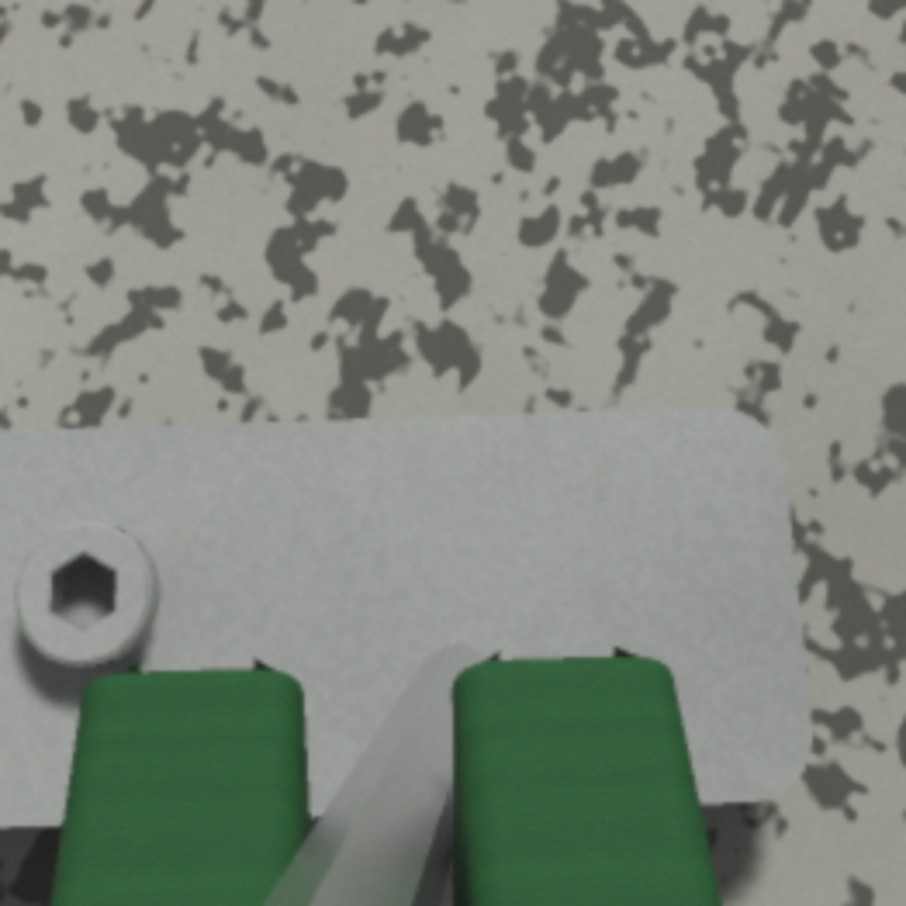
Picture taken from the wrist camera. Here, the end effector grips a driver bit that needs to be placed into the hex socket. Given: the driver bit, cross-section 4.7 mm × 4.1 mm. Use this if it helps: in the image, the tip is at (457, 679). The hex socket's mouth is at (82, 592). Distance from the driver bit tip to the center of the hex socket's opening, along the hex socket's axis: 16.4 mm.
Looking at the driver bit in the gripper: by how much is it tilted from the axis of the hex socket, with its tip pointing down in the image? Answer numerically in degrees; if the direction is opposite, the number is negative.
-4.4

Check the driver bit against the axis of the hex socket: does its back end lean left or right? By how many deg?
Left, 5.2°

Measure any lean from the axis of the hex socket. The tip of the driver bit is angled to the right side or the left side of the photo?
It is angled to the right side.

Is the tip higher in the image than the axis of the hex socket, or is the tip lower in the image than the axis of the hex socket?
Lower

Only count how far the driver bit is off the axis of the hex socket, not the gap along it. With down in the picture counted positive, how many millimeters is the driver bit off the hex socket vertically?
5.2 mm
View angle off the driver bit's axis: 6.6°
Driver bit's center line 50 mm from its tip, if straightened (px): (515, 721)
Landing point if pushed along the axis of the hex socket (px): (447, 672)
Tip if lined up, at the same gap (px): (43, 589)
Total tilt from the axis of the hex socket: 6.8°
